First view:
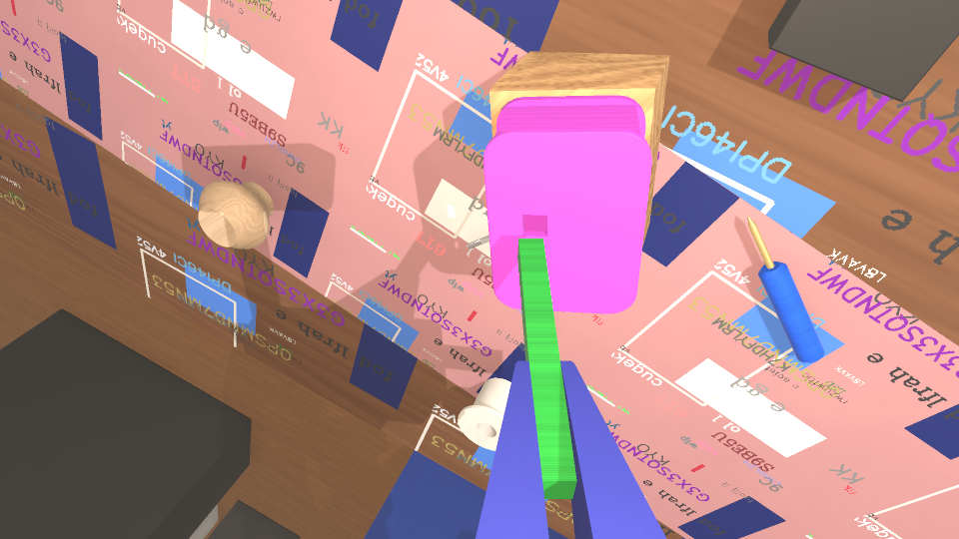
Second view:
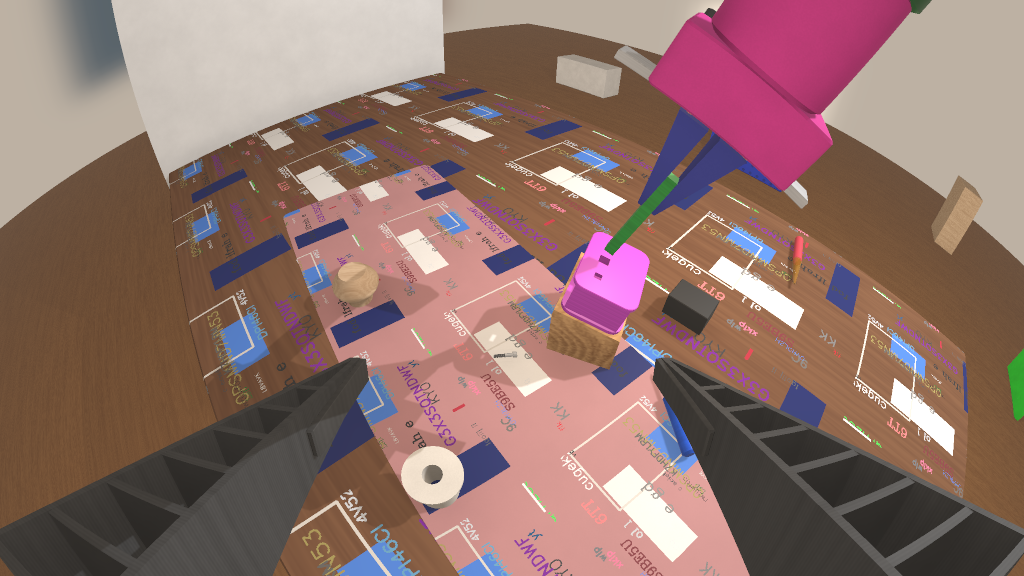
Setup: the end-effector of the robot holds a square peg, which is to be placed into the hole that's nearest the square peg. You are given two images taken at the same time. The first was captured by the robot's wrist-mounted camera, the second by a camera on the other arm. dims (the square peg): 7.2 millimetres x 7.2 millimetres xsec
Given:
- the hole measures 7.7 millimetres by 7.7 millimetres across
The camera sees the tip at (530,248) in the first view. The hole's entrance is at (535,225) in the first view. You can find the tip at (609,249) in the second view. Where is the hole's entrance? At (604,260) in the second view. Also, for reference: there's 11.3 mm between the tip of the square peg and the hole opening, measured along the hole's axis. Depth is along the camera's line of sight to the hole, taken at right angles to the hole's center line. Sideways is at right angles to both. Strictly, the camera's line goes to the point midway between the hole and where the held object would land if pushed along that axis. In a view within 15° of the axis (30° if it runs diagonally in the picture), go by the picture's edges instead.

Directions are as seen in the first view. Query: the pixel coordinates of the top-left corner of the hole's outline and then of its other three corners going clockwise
(522,214), (547,215), (547,236), (522,235)
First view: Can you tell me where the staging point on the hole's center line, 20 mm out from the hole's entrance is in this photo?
(528,263)
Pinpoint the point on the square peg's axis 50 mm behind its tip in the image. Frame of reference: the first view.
(545,388)
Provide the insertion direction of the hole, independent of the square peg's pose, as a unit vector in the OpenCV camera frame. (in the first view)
[0.17, -0.59, 0.79]
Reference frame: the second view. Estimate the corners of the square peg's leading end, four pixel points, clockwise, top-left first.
(607,243), (615,249), (612,255), (603,249)
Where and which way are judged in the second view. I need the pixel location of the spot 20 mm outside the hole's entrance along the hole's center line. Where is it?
(615,240)
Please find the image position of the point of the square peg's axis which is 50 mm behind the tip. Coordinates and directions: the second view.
(650,203)
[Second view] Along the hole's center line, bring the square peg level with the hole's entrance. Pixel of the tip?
(603,260)
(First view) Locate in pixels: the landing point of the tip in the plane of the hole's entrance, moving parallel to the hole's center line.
(533,227)
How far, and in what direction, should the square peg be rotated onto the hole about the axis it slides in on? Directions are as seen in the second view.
4.9 degrees counterclockwise
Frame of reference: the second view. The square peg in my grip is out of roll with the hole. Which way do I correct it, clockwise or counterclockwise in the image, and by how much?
Counterclockwise, by 4.9°.
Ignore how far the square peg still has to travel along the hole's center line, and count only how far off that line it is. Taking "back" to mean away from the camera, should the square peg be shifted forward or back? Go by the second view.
back
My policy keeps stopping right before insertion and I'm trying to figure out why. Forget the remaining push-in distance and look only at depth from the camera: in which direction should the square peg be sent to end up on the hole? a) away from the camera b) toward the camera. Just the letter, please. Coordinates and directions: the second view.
a
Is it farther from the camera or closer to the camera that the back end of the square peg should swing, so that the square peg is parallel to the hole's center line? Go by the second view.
Farther
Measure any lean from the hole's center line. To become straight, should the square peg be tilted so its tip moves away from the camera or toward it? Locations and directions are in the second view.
It should be tilted so its tip moves toward the camera.
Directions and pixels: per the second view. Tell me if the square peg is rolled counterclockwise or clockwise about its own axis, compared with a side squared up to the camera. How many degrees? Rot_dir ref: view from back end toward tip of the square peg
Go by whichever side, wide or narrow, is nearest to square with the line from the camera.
Hard to tell from this view: somewhere between 9.0 degrees clockwise and 28.0 degrees counterclockwise. I'd look again from closer, or from another side.
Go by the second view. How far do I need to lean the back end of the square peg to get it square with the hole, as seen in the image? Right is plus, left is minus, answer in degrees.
-9.8°
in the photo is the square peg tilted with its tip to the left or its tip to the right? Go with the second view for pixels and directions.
left
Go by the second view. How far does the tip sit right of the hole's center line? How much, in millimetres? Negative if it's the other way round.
-0.3
